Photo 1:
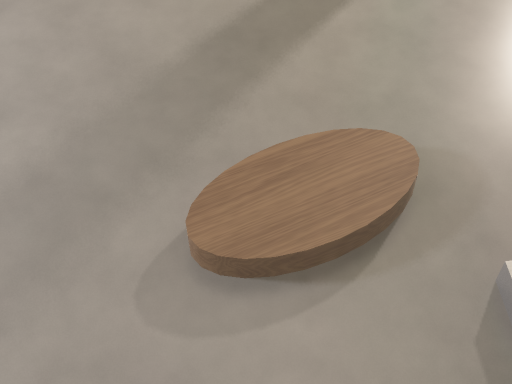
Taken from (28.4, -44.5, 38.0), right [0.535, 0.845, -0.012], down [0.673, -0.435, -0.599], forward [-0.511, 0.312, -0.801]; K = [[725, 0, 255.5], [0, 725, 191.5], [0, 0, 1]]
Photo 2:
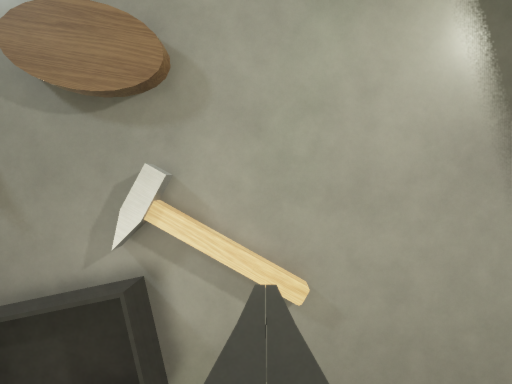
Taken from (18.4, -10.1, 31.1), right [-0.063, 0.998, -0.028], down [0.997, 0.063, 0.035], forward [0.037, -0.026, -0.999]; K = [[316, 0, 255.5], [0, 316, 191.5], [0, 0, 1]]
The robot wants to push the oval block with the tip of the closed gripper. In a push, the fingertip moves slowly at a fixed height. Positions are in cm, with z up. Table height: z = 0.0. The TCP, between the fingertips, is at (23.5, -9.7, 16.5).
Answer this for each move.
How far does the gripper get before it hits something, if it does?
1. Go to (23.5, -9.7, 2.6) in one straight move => All the way
